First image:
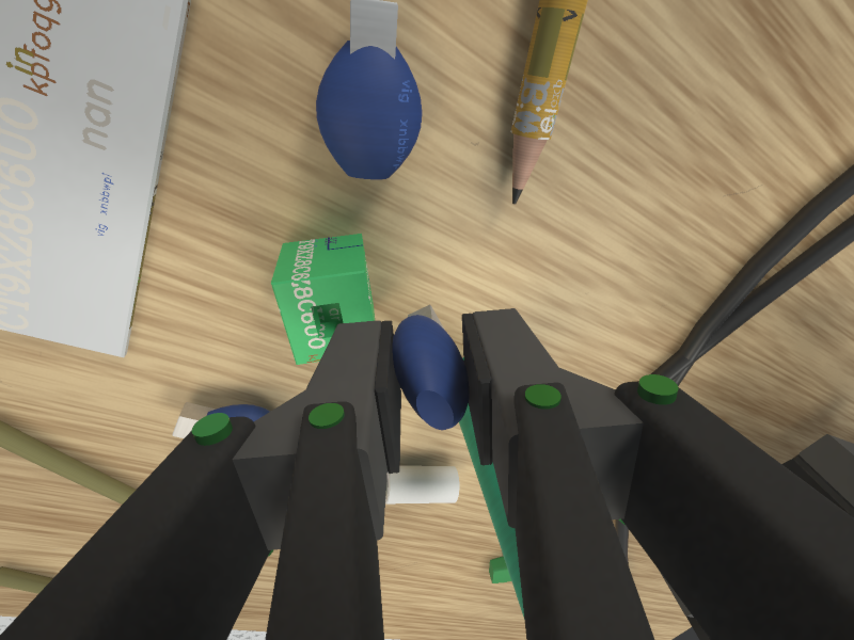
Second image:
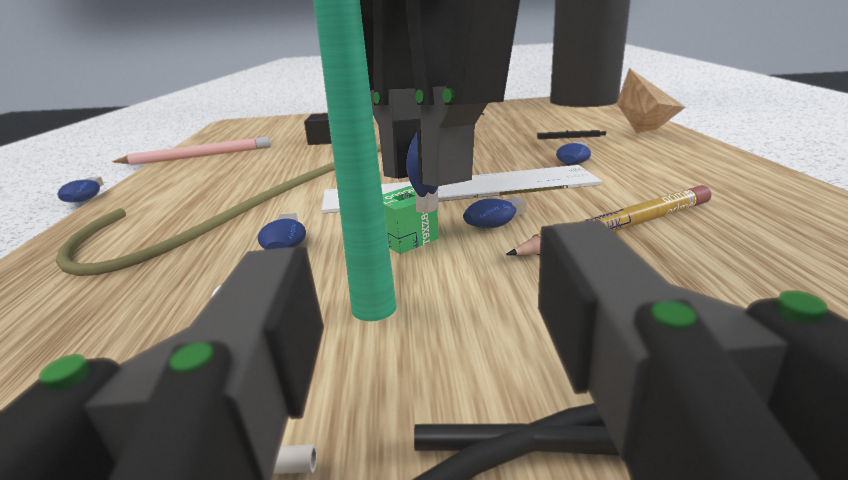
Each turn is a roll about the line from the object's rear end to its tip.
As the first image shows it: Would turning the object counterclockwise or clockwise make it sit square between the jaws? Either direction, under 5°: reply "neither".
clockwise
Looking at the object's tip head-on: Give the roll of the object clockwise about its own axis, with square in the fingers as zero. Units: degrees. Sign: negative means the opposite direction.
23
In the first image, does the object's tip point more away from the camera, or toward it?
away
